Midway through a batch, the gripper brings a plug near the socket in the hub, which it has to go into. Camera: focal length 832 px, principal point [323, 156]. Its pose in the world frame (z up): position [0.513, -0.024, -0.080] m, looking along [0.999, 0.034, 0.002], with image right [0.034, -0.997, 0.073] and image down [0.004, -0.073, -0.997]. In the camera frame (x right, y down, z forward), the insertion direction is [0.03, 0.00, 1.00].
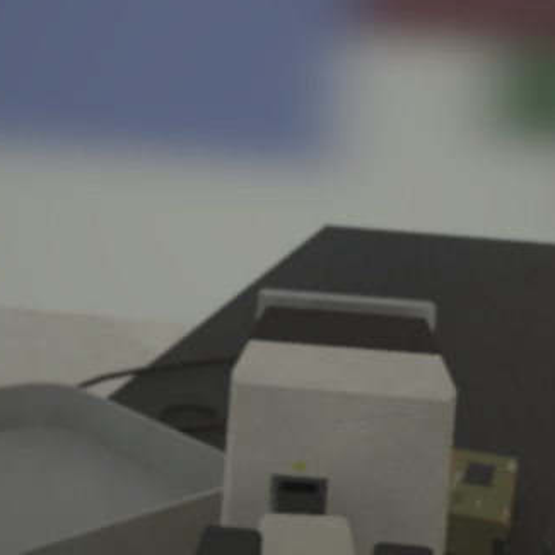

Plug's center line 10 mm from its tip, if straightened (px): [293, 538]
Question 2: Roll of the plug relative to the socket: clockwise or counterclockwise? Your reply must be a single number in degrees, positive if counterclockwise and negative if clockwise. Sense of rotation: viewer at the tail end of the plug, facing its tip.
-0.7
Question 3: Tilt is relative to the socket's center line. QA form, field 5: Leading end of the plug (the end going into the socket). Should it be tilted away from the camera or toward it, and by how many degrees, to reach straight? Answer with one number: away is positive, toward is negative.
4.1°
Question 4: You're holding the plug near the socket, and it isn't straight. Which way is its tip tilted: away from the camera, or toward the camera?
toward
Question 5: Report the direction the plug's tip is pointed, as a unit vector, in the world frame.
[0.99, 0.12, 0.08]
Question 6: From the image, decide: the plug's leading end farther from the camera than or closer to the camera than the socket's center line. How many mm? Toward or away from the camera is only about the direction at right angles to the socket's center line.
Closer, 0.8 mm
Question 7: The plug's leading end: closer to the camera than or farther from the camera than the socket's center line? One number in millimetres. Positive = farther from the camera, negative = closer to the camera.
-0.8
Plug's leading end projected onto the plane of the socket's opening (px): [299, 498]
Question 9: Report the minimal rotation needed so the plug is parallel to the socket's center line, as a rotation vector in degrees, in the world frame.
[0, 5, -7]
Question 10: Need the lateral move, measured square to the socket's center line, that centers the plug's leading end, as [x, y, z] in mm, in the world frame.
[0.0, 0.3, -0.8]
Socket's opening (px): [297, 502]
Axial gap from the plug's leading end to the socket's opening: 5.9 mm
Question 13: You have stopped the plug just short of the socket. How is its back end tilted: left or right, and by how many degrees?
Right, 7.3°
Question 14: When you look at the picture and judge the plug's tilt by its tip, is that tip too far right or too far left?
The tip is too far left.
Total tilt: 8.3°
